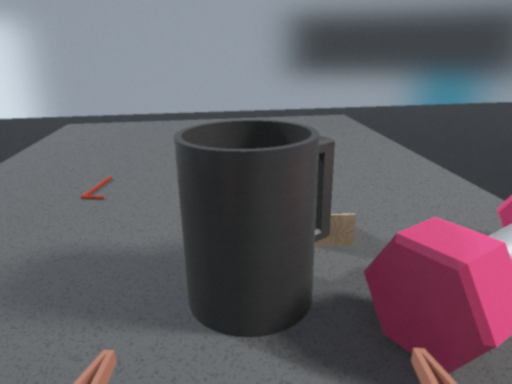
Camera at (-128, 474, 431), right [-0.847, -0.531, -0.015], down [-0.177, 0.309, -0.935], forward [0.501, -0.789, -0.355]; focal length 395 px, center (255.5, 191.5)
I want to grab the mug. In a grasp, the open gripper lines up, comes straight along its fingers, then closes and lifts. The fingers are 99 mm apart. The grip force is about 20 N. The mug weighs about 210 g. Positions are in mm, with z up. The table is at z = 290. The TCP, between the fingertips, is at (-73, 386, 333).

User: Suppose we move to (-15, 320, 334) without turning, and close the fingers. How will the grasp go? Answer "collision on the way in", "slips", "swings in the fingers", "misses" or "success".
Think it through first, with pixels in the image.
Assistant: Open fingertips: (142, 235) and (326, 234)
Their height above the table: 44 mm
Way in: clear.
The fingers overlap it by 29 mm from their tips.
Width at the pads: 69 mm
Once gripped, the pads press on it about 10° from head-on.
Weight: about 210 g
Center of mass: (257, 226)
The pads can hold that.
Answer: success

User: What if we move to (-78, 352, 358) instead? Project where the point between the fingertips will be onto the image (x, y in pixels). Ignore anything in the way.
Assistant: (319, 248)

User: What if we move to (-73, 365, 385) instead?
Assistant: (294, 188)

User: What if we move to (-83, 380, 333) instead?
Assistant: (296, 354)

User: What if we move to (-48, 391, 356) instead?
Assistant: (190, 281)

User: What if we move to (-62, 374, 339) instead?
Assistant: (253, 310)
